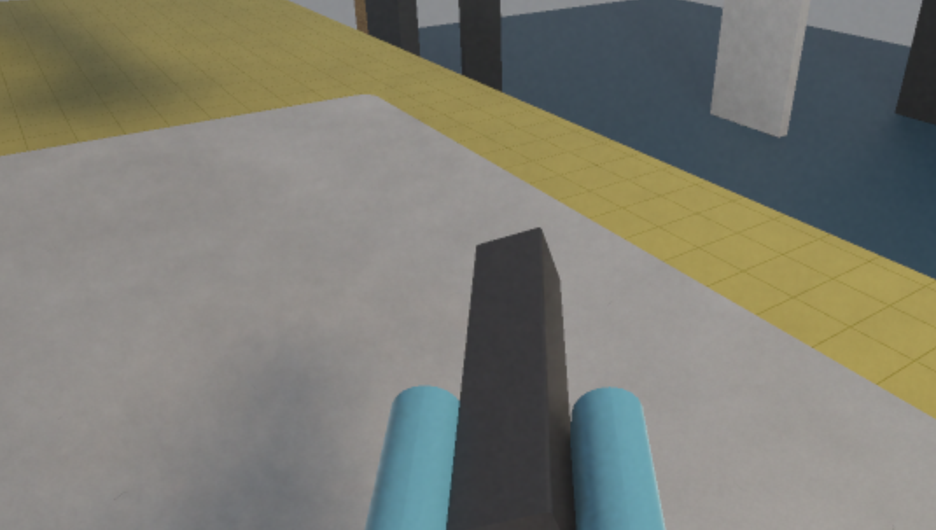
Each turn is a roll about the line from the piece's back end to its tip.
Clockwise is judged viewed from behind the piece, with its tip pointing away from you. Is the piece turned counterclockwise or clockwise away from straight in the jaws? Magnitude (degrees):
counterclockwise, 19 degrees
